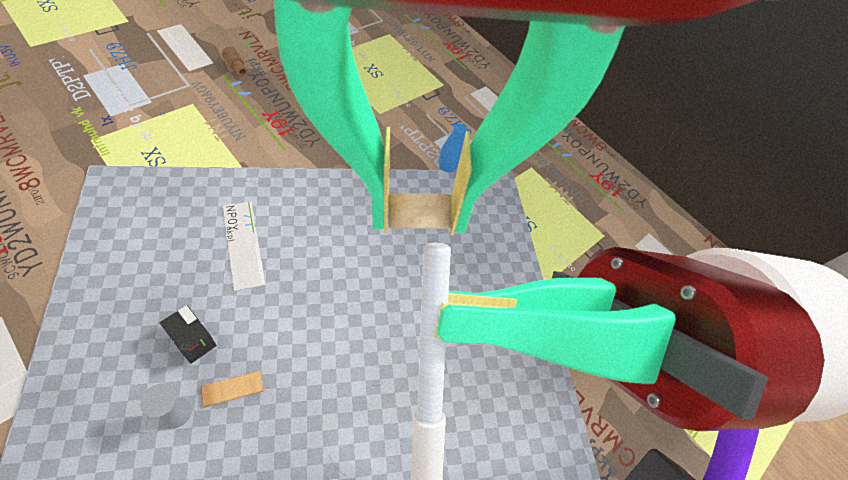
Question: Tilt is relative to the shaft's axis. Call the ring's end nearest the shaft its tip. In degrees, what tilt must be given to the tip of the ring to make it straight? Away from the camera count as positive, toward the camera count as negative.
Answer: +11°
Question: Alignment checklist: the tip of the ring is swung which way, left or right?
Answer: right
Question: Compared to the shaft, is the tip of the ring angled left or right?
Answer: Right.
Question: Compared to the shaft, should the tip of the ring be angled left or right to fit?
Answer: Left.
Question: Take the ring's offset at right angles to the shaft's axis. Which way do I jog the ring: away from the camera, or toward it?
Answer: away
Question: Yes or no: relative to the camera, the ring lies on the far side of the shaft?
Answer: No
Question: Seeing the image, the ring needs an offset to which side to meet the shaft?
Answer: The right
